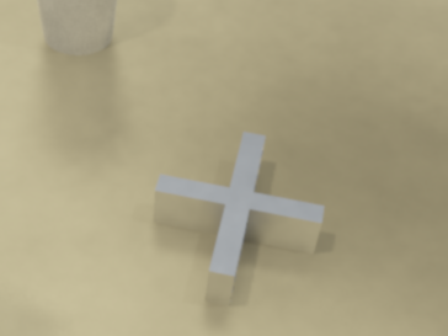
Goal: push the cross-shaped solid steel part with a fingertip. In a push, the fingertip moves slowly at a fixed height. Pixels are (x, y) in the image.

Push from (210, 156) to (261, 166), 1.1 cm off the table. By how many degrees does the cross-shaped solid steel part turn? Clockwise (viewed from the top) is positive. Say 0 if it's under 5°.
17
